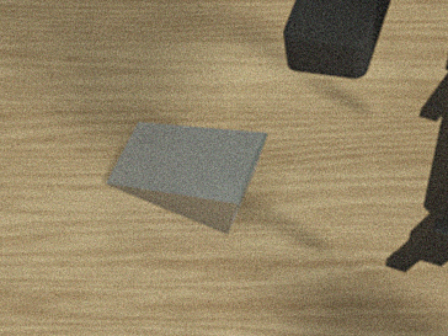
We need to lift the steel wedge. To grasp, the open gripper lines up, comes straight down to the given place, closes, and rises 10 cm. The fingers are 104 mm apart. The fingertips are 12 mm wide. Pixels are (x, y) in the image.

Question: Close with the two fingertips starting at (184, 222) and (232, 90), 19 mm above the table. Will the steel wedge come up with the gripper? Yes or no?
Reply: Yes
